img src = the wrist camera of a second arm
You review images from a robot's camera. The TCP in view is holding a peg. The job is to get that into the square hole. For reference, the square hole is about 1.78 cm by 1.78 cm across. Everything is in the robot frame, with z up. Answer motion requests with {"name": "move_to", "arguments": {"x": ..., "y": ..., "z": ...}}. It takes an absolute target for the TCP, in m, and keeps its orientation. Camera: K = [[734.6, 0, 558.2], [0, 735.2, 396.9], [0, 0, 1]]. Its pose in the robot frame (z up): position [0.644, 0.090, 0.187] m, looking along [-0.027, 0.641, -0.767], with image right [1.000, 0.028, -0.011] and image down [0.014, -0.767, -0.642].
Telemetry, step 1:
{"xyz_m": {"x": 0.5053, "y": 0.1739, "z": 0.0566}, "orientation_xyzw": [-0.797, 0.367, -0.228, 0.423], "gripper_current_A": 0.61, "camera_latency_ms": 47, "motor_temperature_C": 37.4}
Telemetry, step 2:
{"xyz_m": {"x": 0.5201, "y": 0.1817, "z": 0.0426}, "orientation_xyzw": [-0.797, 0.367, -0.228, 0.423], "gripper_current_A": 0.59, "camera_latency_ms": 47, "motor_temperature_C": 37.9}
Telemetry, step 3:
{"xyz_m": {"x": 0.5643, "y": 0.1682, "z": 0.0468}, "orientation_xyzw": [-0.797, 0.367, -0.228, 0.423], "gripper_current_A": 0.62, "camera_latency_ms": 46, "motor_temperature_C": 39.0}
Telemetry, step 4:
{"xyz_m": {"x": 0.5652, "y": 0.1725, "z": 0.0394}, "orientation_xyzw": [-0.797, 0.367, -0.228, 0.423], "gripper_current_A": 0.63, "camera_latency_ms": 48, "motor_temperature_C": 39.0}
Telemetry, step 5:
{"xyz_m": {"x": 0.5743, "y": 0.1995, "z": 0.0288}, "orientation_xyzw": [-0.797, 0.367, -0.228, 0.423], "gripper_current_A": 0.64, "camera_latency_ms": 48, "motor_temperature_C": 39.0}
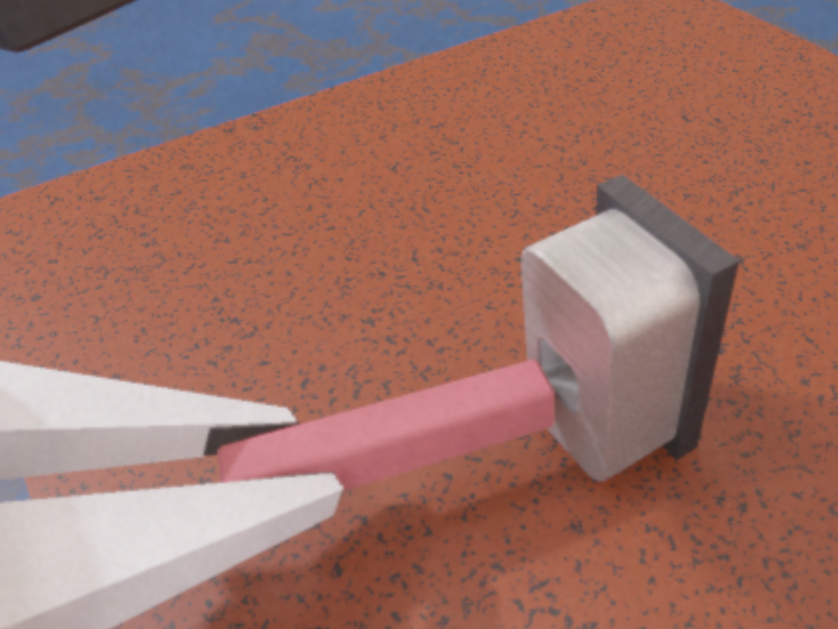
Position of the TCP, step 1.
{"x": 0.5053, "y": 0.1739, "z": 0.0566}
